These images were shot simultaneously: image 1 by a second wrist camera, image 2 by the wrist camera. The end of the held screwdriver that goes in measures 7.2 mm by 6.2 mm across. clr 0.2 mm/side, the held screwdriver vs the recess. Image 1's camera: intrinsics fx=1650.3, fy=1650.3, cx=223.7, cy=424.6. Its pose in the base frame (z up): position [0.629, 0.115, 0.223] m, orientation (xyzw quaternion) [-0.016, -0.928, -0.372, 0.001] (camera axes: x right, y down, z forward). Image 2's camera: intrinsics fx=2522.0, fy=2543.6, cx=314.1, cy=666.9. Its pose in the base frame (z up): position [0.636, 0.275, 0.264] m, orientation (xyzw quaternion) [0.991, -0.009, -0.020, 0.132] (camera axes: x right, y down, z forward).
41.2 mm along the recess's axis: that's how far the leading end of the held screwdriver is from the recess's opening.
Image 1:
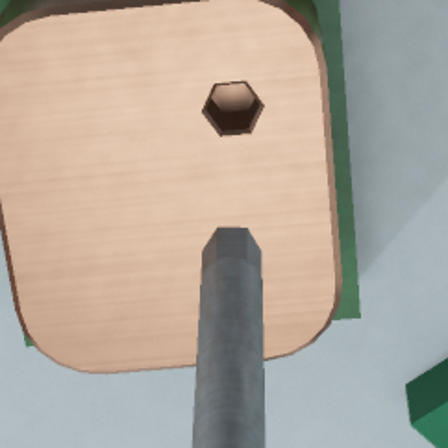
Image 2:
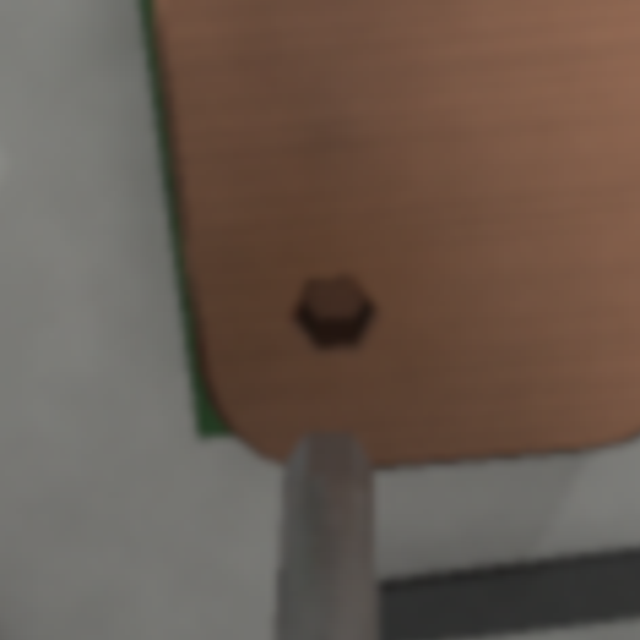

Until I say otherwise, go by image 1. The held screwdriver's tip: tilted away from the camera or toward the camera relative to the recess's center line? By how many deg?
Toward, 1°
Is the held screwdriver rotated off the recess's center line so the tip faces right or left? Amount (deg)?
0°
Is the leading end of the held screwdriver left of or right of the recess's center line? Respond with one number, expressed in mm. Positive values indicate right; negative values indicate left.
0.3
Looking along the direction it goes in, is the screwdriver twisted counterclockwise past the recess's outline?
No.
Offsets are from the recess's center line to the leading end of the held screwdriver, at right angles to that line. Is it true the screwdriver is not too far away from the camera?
No
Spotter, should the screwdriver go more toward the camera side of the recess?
Yes
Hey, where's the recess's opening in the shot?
(232, 108)
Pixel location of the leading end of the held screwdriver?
(232, 249)
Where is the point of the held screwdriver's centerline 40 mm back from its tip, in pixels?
(229, 416)
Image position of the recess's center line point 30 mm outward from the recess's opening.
(231, 187)
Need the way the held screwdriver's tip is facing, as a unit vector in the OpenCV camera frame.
[0.01, -0.51, 0.86]
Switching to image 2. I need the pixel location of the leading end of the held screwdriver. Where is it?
(328, 465)
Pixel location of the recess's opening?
(334, 317)
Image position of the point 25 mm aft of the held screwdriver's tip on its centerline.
(326, 607)
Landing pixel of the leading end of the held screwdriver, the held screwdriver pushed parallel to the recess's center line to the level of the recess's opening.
(332, 281)
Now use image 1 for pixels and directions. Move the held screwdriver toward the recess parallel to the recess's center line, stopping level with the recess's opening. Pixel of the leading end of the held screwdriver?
(234, 132)
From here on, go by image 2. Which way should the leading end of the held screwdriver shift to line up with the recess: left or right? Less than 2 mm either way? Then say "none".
none
